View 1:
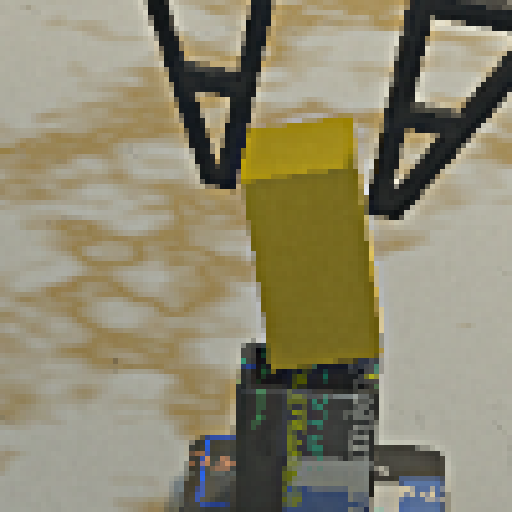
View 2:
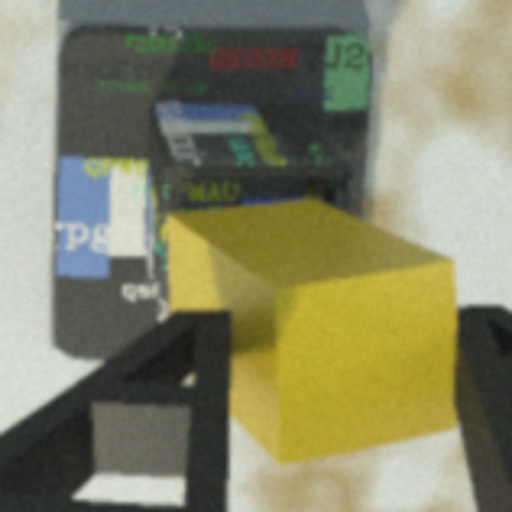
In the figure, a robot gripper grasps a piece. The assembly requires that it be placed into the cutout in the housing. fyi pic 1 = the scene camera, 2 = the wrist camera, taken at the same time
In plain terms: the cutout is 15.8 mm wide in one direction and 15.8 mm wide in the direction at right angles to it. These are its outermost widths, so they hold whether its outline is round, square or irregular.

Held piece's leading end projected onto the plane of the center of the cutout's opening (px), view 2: (237, 260)
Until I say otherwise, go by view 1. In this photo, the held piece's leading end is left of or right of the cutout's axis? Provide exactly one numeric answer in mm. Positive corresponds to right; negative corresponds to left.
2.0
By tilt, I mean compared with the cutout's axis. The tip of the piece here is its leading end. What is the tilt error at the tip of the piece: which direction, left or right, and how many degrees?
Right, 10°
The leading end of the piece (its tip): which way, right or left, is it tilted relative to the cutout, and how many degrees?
Right, 10°
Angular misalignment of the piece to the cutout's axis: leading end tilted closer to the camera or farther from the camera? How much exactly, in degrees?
10 deg farther
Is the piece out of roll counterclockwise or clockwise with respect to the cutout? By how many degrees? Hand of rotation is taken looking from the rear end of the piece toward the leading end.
2 deg counterclockwise
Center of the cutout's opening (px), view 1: (309, 368)
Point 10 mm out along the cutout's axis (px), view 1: (313, 300)
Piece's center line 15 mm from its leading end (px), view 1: (311, 241)
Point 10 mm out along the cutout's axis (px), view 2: (274, 286)
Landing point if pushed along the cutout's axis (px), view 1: (324, 364)
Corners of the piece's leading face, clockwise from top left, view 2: (166, 213), (313, 198), (316, 336), (172, 356)
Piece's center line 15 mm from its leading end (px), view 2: (300, 317)
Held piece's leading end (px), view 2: (243, 278)
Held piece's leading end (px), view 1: (326, 335)
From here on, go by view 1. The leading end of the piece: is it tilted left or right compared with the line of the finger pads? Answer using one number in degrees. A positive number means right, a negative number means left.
19
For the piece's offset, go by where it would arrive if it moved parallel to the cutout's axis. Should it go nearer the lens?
Yes
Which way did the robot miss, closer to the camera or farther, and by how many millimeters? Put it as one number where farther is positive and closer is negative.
+1.6 mm
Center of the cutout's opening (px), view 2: (257, 246)
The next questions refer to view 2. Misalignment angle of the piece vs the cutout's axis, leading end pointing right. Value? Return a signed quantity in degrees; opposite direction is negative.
-13
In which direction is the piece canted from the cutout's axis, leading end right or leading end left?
Left
